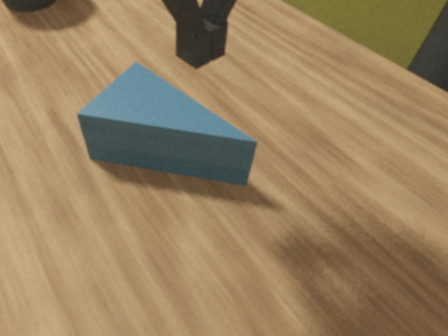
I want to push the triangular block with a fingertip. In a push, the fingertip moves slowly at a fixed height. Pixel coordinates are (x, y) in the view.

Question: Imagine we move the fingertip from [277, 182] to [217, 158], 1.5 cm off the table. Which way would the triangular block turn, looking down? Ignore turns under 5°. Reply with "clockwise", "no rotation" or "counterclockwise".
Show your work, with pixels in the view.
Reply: In the view, it goes mostly left.
The center of mass is at [155, 126]. Projected to the push's height, it's at [155, 132].
The push's line passes through the center of mass.
Pushing left, through the center of mass, slides it with almost no turn.
Answer: no rotation
